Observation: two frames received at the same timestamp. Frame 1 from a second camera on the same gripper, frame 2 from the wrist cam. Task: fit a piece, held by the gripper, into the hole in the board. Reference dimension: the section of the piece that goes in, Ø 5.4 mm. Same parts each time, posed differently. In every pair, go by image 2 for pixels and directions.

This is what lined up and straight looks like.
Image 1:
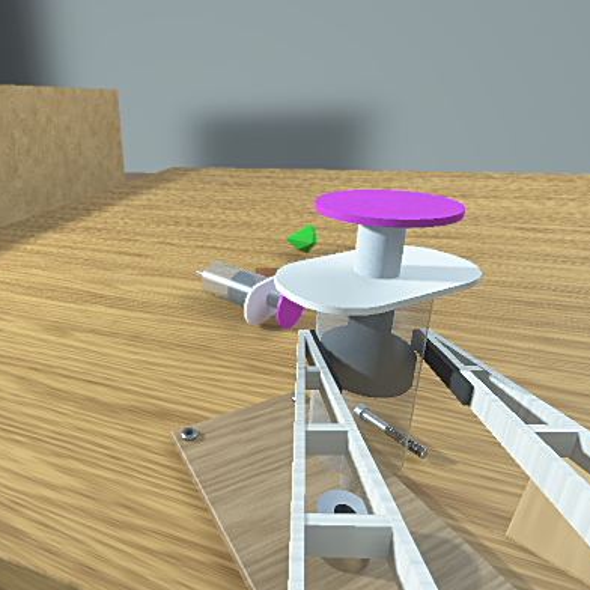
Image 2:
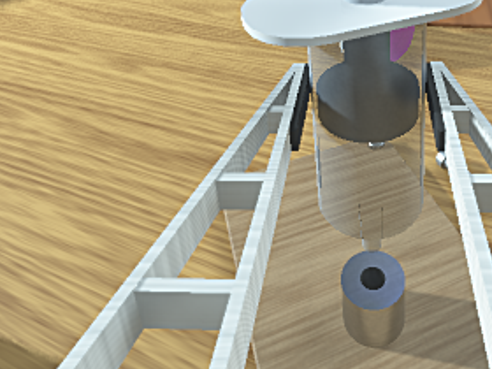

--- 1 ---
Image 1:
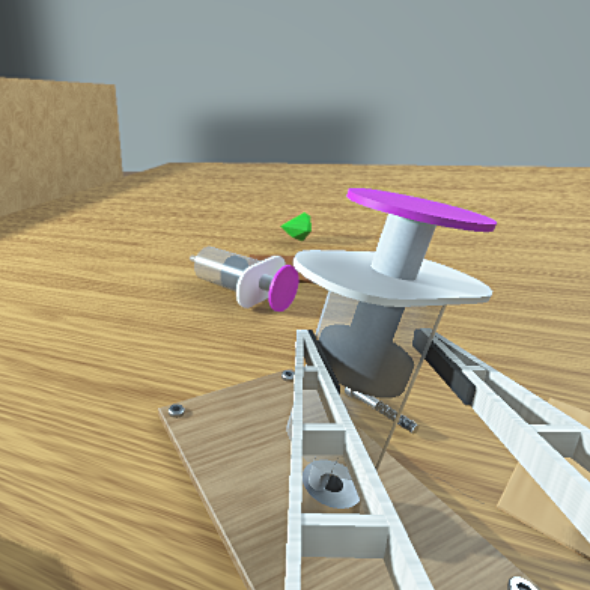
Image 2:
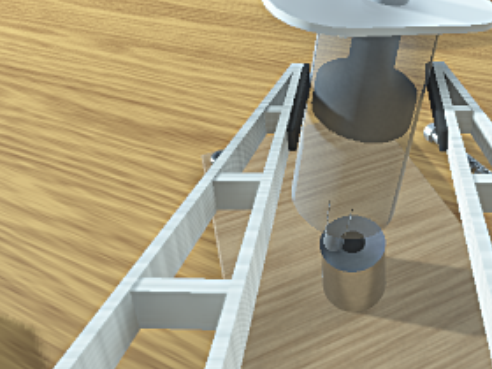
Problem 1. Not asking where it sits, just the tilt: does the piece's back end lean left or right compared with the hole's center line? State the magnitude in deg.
12 deg right

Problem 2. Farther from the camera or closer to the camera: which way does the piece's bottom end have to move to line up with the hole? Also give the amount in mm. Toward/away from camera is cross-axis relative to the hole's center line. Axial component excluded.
1 mm farther

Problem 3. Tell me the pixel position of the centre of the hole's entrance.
[352, 241]

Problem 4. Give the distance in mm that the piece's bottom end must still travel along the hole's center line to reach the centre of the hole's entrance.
1 mm

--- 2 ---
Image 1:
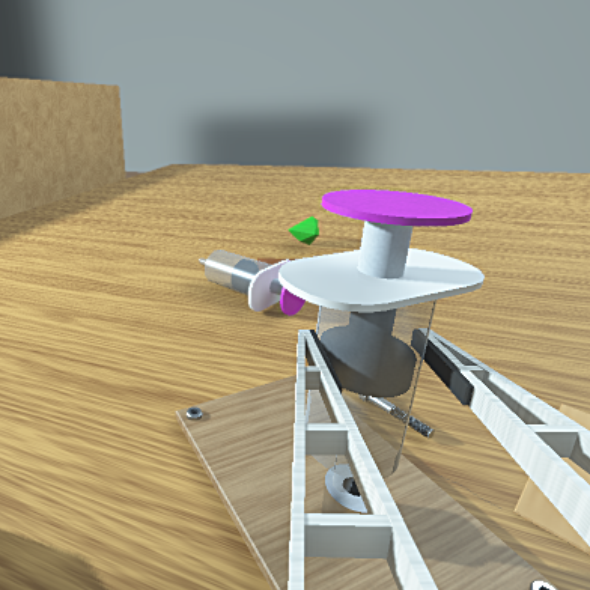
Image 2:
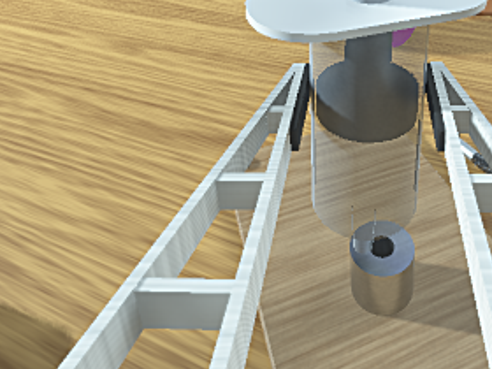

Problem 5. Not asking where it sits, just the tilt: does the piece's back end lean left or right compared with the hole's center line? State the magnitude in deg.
2 deg right

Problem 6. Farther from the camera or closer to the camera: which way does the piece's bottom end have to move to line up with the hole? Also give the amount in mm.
2 mm farther

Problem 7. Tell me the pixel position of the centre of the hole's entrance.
[381, 246]

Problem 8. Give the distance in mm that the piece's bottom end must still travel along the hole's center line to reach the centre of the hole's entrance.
3 mm

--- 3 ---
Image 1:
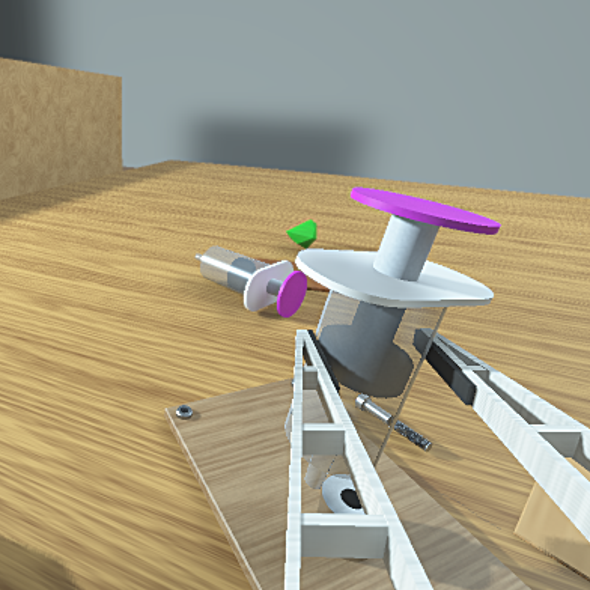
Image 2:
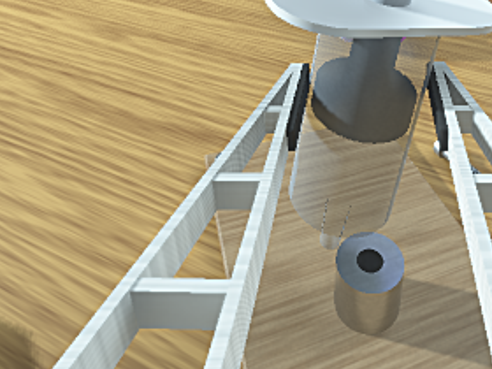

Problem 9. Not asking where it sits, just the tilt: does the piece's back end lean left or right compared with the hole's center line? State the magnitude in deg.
8 deg right

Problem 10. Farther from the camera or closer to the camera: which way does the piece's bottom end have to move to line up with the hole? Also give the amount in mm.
4 mm closer

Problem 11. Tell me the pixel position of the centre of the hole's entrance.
[370, 260]

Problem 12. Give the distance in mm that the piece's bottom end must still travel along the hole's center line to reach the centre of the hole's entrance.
0 mm

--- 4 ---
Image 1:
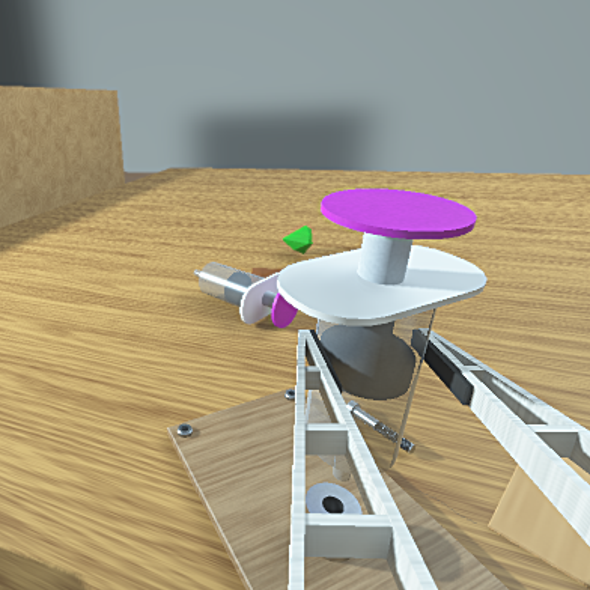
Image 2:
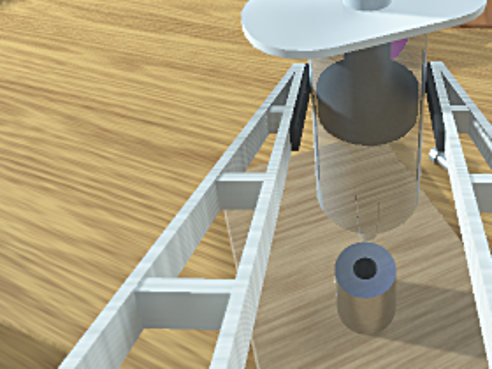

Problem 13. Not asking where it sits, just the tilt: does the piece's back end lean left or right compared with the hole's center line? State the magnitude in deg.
1 deg right

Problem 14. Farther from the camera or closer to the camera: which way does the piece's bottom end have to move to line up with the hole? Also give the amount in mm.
1 mm farther

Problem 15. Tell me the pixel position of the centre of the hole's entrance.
[365, 268]

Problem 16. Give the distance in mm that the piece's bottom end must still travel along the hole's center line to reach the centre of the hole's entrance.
12 mm

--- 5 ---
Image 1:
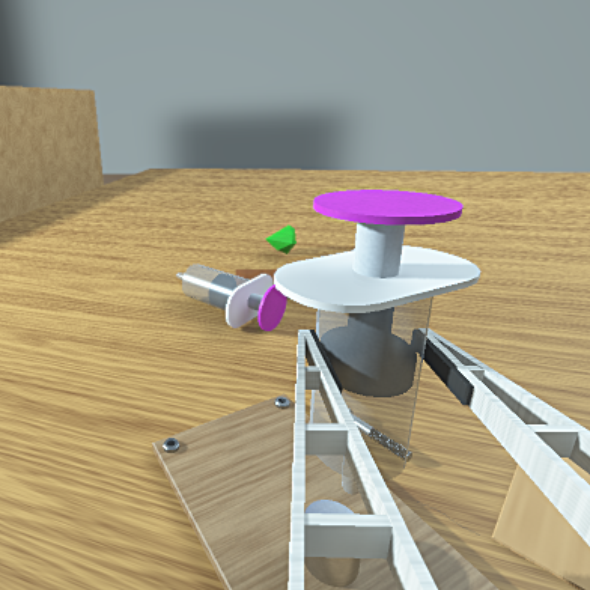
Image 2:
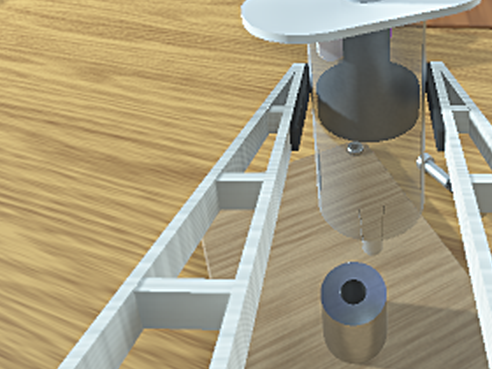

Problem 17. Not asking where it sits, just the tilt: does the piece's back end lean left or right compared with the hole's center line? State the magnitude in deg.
0 deg

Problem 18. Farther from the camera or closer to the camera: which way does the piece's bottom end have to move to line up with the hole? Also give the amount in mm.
3 mm closer

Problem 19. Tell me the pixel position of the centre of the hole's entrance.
[353, 291]

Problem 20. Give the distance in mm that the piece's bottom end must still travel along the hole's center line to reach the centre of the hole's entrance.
10 mm
